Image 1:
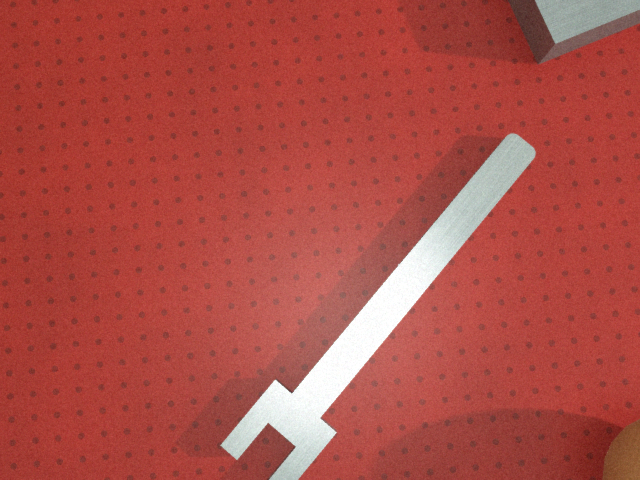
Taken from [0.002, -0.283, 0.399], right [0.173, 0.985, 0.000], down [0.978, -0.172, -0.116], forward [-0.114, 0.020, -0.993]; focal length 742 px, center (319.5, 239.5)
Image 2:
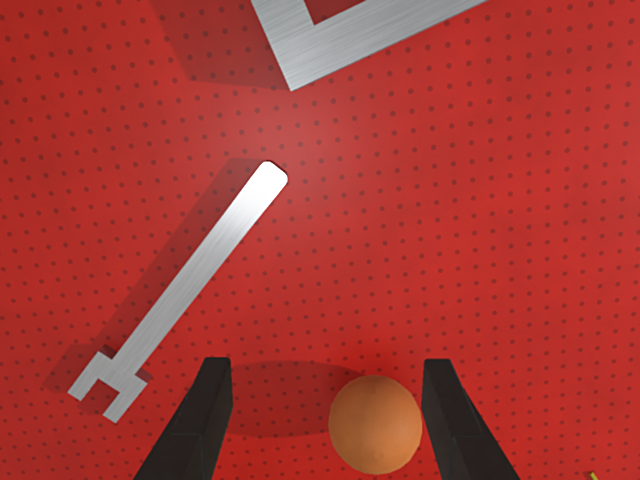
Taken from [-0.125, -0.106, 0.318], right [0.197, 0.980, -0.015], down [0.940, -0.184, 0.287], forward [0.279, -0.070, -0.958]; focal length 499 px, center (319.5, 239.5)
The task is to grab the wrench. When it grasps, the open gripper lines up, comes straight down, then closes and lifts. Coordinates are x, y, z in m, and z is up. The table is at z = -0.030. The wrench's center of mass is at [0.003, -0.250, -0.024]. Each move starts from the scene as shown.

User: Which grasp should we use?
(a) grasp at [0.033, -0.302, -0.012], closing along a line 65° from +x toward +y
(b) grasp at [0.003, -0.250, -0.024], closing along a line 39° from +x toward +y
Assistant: (b)
